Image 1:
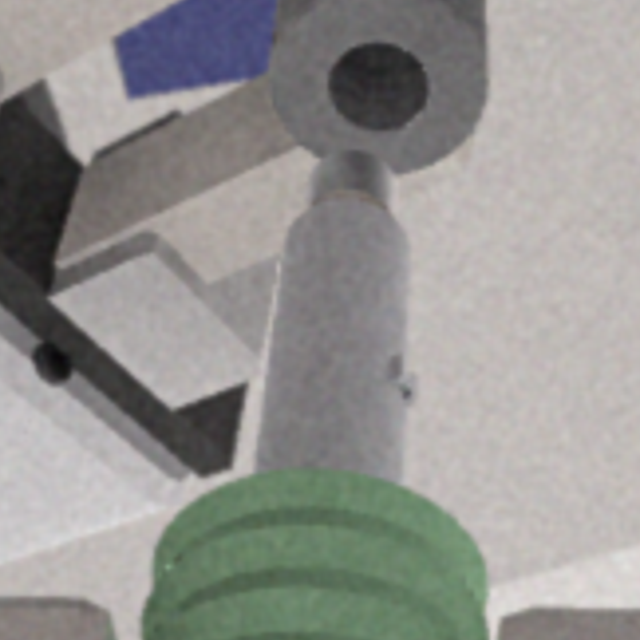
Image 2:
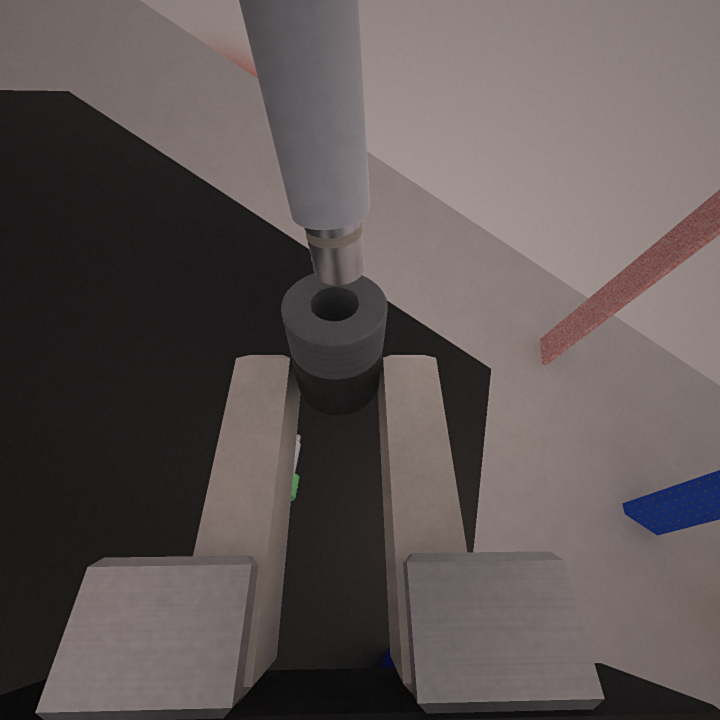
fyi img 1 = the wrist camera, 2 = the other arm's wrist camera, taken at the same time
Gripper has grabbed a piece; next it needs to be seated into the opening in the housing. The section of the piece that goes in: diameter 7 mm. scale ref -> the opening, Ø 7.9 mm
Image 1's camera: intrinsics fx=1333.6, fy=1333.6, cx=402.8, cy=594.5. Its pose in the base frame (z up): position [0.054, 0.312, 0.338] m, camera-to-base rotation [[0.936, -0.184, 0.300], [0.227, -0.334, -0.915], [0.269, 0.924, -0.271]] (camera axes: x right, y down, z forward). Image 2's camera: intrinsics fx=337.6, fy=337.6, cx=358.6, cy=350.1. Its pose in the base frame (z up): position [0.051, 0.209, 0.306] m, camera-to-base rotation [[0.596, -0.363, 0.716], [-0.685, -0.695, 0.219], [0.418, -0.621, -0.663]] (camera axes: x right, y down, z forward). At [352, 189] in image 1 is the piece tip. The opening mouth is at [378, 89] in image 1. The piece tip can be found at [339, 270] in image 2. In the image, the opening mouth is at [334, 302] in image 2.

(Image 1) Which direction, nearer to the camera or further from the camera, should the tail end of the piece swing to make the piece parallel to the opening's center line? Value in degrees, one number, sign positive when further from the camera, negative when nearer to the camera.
6.5
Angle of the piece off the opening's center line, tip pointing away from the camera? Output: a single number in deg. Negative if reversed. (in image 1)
6.5
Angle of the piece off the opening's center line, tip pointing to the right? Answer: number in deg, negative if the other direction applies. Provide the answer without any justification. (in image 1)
0.7
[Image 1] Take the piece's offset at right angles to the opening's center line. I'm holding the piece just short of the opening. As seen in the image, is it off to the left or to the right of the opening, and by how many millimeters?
To the left, 1.6 mm
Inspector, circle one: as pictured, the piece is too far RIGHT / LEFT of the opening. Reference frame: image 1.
Left
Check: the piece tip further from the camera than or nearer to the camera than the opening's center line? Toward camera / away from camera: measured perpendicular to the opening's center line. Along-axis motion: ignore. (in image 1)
further
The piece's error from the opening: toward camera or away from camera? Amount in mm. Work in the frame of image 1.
Away from camera, 2.6 mm.
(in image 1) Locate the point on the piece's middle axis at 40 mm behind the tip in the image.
[321, 580]
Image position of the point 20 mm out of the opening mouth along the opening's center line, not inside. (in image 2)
[327, 178]
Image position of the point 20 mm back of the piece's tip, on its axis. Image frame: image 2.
[312, 89]
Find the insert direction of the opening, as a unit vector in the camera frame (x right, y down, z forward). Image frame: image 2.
[-0.02, 0.61, 0.79]
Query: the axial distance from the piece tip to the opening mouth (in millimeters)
9.0 mm
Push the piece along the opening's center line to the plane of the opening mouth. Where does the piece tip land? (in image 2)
[341, 315]
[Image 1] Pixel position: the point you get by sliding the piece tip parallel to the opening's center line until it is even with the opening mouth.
[356, 116]
